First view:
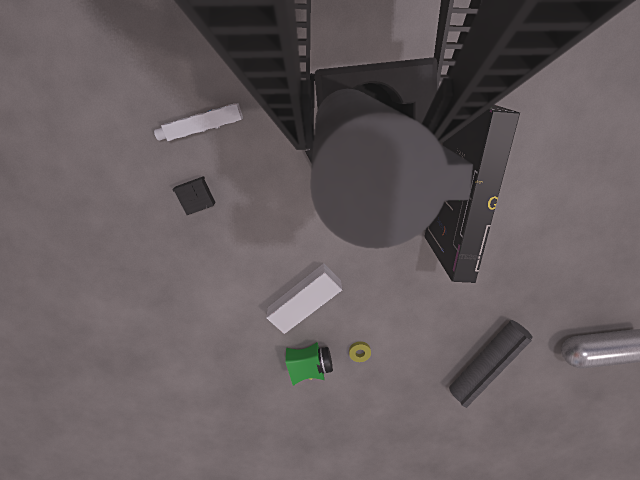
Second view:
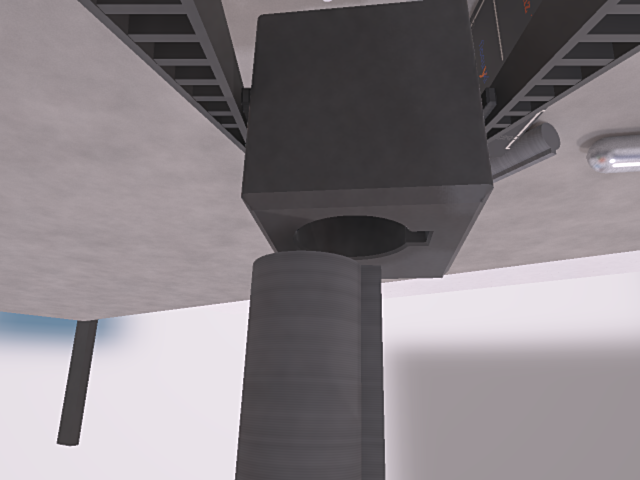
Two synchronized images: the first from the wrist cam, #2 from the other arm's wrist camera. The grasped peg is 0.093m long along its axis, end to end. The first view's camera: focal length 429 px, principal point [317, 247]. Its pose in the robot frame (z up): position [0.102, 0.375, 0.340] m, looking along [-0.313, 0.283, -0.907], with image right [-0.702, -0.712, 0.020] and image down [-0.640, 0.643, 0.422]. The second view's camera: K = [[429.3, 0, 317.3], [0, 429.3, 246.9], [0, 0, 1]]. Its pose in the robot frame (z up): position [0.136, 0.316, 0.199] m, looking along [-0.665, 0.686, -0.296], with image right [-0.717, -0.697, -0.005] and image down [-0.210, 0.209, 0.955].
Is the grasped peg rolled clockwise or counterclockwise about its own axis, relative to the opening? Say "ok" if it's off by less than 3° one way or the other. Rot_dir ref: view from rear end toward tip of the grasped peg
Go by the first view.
Clockwise
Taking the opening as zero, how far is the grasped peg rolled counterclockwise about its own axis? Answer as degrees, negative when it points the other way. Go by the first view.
-4
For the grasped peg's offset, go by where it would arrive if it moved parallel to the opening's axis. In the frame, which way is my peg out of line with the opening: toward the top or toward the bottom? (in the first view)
bottom
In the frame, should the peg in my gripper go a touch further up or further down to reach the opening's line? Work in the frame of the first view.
up
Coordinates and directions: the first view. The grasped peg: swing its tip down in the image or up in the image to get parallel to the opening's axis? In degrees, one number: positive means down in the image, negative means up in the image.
1
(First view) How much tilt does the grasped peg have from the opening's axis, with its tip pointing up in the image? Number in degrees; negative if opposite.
1
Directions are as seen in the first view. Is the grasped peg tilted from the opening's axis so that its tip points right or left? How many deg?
1° right
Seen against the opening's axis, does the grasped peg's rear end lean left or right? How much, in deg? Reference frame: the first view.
1° left
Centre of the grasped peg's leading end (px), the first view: [347, 122]
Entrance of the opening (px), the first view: [371, 117]
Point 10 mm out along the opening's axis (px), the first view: [375, 119]
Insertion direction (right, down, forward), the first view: [-0.01, -0.36, 0.93]
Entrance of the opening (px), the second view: [352, 240]
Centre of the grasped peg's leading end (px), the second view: [307, 268]
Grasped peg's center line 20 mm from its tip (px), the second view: [303, 362]
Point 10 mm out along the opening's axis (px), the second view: [353, 284]
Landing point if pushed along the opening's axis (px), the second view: [308, 242]
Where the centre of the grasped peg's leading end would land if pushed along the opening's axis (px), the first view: [346, 121]
